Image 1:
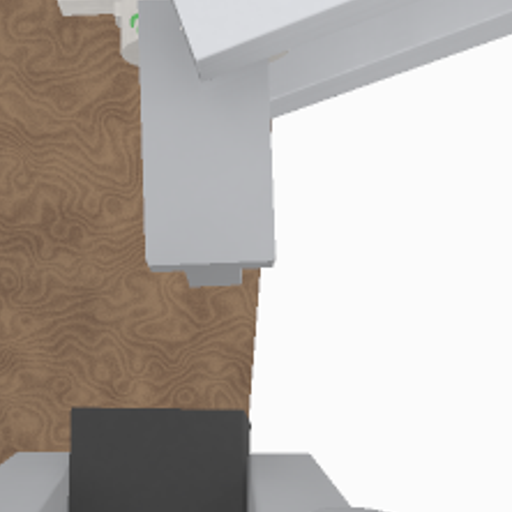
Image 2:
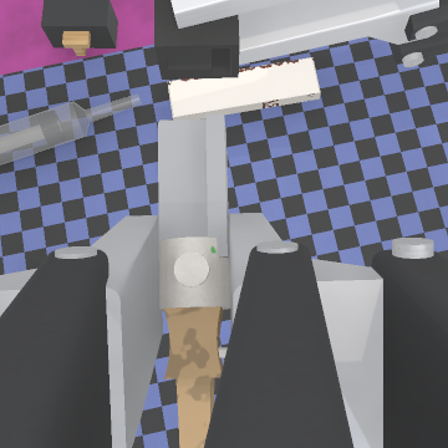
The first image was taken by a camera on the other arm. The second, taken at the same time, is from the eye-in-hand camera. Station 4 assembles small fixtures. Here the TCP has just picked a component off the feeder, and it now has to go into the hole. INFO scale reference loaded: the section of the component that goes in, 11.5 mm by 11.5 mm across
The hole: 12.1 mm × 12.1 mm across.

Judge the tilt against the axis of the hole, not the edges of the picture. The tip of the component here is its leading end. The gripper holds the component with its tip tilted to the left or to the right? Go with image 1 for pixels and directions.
The tip is tilted to the right.

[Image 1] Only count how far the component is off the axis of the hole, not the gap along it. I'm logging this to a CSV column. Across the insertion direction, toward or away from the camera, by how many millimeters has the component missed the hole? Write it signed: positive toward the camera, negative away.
-0.9

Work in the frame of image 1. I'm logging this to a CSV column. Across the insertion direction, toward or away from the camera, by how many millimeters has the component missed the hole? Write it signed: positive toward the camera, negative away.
-0.9

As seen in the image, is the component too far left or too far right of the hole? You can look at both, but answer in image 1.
Too far right

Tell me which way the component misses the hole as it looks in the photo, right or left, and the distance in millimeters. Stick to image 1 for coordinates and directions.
Right, 4.1 millimeters

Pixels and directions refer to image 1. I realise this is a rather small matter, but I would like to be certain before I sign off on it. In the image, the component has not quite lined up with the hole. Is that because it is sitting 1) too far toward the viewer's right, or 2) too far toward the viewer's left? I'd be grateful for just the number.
1
